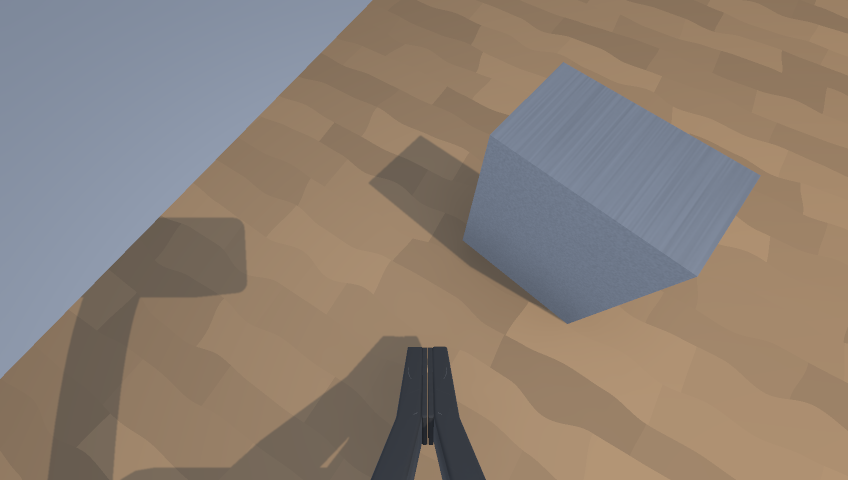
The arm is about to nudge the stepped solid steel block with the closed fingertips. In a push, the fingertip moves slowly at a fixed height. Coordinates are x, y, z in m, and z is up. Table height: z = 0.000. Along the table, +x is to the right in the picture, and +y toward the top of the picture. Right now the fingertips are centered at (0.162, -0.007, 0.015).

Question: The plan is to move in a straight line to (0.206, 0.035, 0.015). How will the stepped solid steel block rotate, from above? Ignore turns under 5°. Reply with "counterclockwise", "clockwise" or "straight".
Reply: straight
